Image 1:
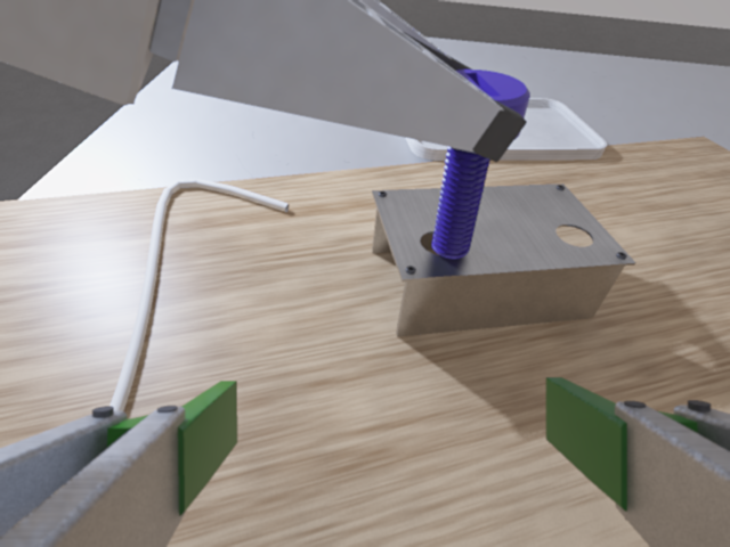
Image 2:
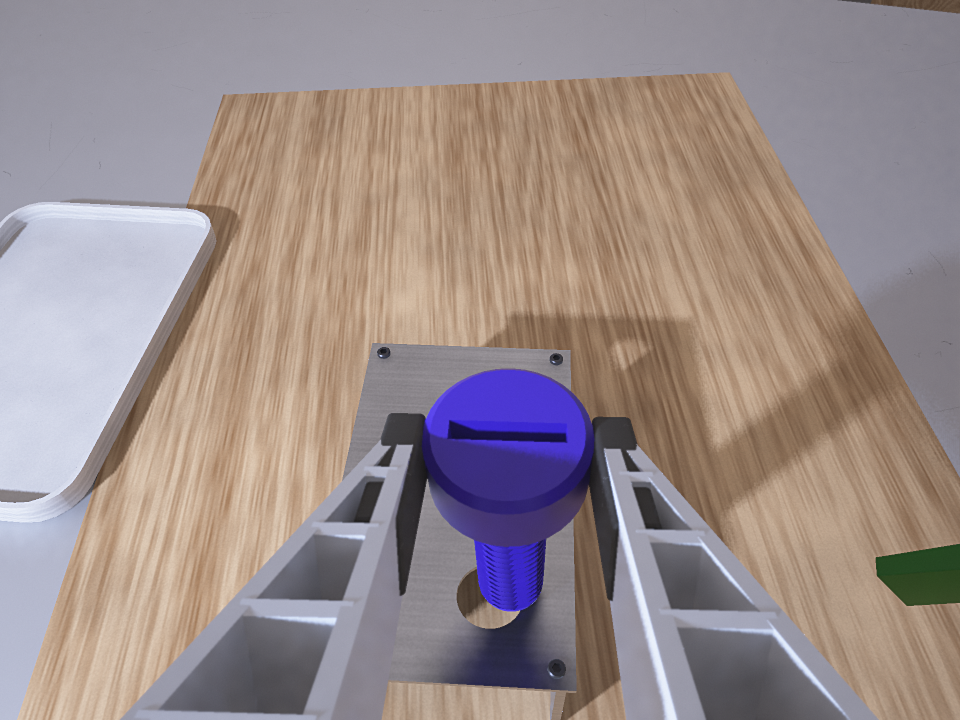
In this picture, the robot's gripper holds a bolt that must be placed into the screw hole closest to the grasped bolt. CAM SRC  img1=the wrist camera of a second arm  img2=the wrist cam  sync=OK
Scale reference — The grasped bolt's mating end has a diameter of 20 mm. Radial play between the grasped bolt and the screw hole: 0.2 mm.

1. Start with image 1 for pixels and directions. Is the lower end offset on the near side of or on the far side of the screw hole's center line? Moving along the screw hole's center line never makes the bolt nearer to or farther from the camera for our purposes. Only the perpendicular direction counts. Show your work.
Image 1: lower end at [450, 247], screw hole at [439, 242]
Image 2: lower end at [511, 580], screw hole at [490, 595]
Let g be the gap along the axis, d the offset away from image 1's camera, and s the offset to the right in image 1
s ≈ 6.4 mm
In image 1 it looks -0.8 mm out along the axis: 0.8 g + 0.6 d - 0.01 s = -0.8
In image 2 it looks 6.5 mm across the axis (right is positive): -0.86 d + 0.51 s = 6.5
Solving: g = 1.9 mm, d = -3.8 mm
=> near side

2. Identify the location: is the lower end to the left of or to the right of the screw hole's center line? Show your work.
Lower end at [450, 247], screw hole at [439, 242]
Gap along the axis ≈ 1.9 mm
Pushed straight in, it lands at [450, 250]
Its miss has a component of 12.3 px right
Scale that way ≈ 1.94 px/mm
Offset = 12.3 / 1.94 = 6.3 mm
=> right

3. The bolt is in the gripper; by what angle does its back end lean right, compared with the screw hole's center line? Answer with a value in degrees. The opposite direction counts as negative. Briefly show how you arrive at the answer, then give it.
Lower end at [450, 247]
50 mm back along its center line: [467, 158]
If it were straight, that would be at [473, 159]
The difference has a component of 5.8 px left
At about 2.3 px/mm, that's 5.8 / 2.3 = 2.5 mm
Its back end leans asin(2.5 / 50) = 3° that way, so its lower end points right
=> -3
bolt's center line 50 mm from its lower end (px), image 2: [509, 502]
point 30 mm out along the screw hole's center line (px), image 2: [489, 548]
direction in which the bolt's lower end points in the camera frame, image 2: [0.04, 0.63, 0.77]
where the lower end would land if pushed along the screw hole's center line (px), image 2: [511, 583]
